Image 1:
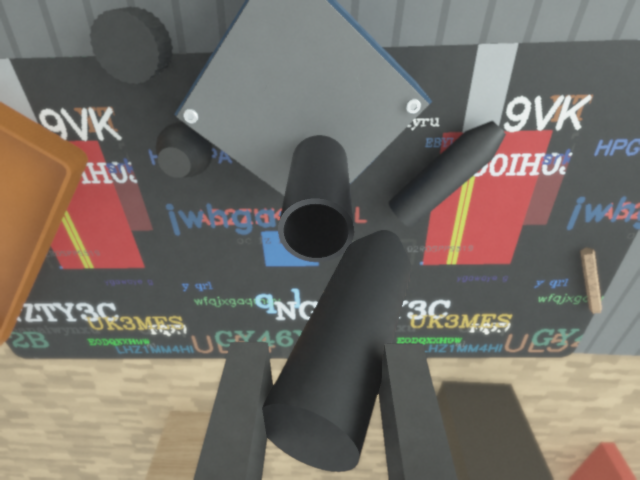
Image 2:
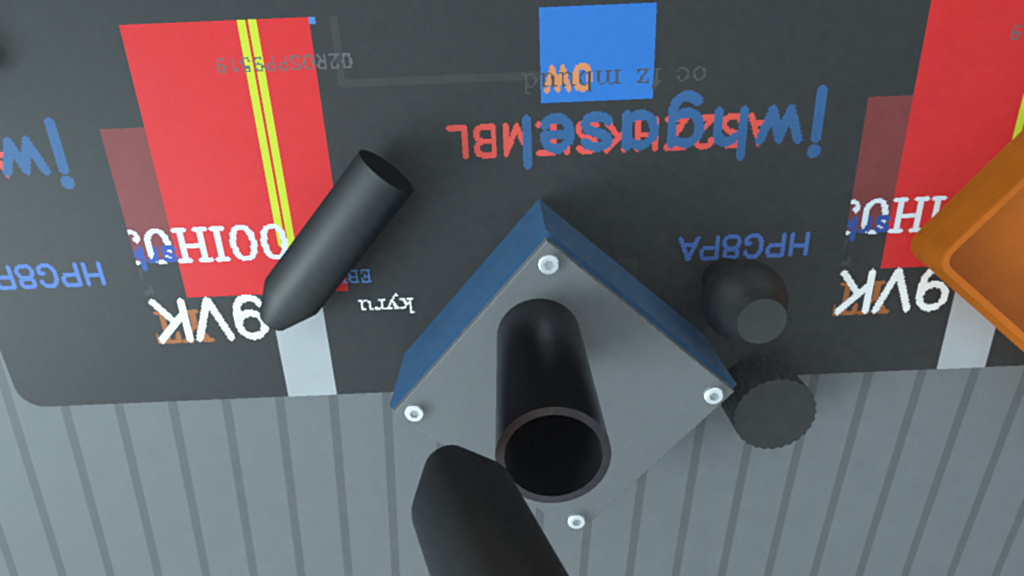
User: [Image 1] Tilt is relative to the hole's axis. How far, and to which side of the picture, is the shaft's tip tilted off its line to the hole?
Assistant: 19° to the right

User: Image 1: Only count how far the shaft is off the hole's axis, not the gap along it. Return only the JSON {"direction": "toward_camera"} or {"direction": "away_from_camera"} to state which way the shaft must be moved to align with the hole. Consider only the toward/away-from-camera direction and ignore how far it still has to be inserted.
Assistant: {"direction": "toward_camera"}

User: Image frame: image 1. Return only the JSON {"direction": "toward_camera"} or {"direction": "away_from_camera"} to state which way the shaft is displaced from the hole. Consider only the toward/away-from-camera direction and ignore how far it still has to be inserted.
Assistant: {"direction": "away_from_camera"}

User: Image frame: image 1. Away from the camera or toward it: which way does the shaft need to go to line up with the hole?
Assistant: toward

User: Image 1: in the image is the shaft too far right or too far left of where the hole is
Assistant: too far right

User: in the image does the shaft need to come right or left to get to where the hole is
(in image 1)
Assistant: left

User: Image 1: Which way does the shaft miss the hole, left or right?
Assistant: right
